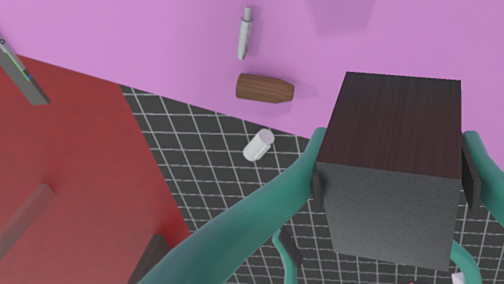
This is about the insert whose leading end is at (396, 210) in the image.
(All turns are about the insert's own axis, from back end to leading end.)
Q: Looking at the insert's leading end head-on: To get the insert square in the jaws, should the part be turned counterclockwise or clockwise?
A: Clockwise
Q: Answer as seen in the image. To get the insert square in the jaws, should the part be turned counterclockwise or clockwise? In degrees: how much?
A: 6.9 deg counterclockwise
